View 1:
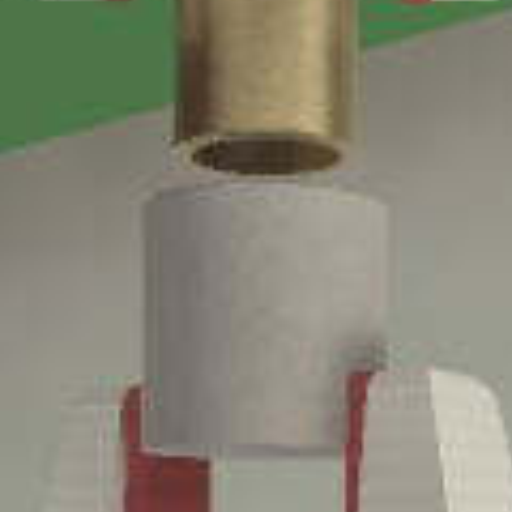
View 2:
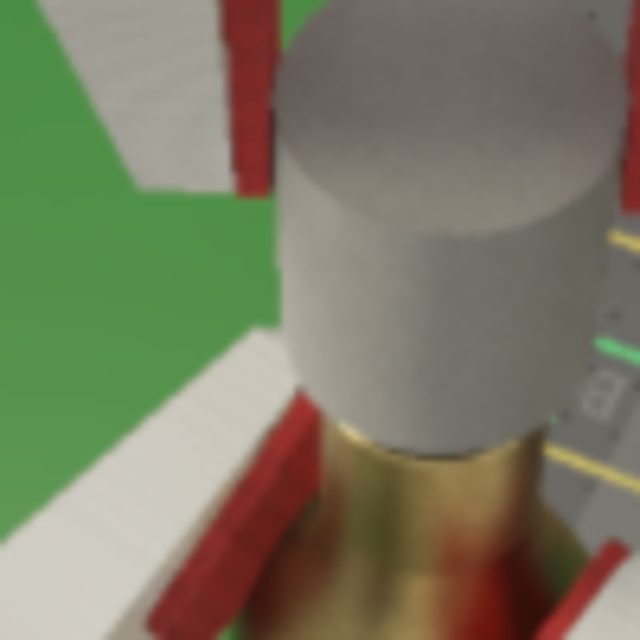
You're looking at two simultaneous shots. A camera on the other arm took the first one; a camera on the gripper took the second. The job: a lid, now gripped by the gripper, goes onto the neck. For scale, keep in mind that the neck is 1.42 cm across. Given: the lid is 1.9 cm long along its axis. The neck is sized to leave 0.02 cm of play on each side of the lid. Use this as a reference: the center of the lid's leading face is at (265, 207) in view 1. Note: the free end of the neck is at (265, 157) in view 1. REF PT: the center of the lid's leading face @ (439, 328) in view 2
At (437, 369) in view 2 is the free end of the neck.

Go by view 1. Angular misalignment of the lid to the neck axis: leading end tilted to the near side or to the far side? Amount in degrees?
0.0°
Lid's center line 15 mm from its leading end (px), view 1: (263, 402)
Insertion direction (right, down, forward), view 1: [0.01, -1.00, 0.02]
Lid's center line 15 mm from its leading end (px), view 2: (448, 148)
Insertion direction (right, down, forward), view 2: [-0.01, 0.43, 0.90]
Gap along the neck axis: 3.8 mm
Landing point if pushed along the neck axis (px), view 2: (437, 369)
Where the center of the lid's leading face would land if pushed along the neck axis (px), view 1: (265, 157)
